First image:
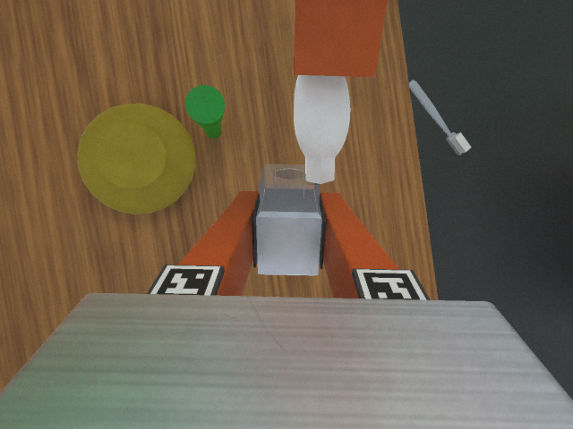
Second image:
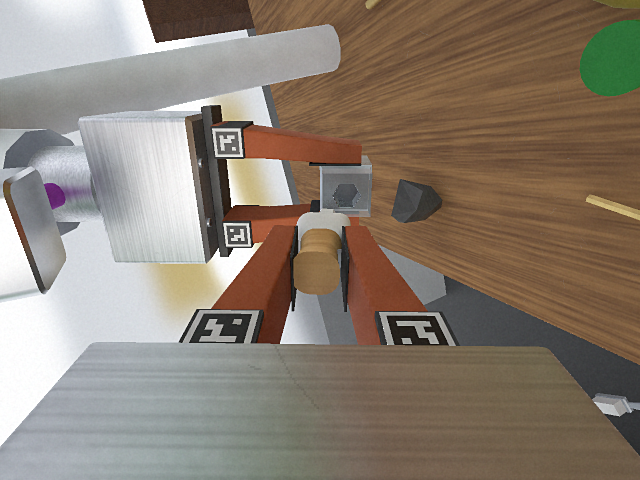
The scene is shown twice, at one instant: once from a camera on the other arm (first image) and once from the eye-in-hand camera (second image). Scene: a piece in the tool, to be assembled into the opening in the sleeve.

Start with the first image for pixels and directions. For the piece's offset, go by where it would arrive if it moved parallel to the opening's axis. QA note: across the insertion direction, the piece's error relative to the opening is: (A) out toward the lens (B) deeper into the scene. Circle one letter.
A

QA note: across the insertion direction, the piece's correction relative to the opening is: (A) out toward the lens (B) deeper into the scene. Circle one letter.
B

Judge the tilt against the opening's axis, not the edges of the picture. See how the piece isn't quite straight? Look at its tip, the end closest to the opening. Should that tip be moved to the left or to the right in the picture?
Left

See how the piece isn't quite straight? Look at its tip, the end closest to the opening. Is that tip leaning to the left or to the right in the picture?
Right

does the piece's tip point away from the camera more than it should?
yes

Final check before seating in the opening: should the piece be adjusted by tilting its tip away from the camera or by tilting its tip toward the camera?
It should be adjusted by tilting its tip 4° toward the camera.

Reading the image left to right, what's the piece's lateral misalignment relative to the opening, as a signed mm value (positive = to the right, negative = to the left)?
+12.5 mm
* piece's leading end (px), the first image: (319, 177)
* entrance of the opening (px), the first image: (289, 173)
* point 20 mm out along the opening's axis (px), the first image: (290, 127)
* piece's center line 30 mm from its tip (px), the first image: (320, 100)
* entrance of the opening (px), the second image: (346, 195)
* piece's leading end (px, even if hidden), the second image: (327, 218)
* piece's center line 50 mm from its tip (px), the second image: (319, 255)
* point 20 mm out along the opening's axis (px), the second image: (348, 208)
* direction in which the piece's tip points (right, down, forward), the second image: [0.09, -0.32, 0.94]
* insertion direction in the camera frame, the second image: [0.03, -0.38, 0.93]
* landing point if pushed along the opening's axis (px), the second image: (327, 217)
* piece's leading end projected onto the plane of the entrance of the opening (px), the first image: (319, 182)

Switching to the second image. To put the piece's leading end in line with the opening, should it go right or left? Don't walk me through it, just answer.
right
